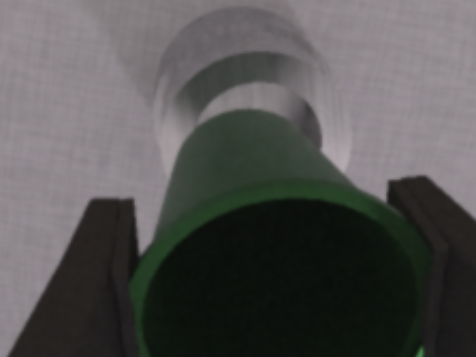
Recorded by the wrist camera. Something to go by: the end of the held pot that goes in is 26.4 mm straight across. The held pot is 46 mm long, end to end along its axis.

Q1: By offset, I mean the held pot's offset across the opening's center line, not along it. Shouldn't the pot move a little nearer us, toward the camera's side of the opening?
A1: No

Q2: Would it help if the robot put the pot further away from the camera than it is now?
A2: Yes

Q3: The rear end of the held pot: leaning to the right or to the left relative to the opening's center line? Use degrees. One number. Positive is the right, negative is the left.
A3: 0
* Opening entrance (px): [257, 145]
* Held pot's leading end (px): [245, 177]
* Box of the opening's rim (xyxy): [191, 82, 322, 203]
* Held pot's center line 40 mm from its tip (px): [278, 301]
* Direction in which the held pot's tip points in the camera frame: [-0.12, -0.20, 0.97]
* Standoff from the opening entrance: 26.3 mm
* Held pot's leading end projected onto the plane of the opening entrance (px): [232, 126]
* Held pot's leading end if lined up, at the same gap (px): [275, 198]
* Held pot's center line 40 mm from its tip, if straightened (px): [278, 301]
